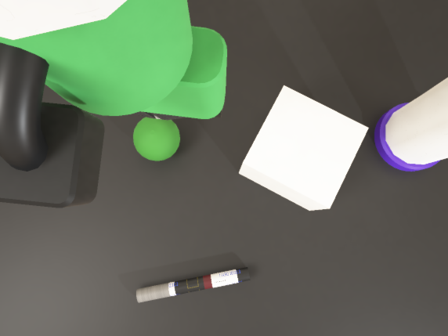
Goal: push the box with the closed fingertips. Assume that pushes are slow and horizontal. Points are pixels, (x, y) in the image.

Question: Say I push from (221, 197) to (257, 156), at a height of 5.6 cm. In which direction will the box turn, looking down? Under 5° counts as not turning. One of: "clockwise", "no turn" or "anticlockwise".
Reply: clockwise
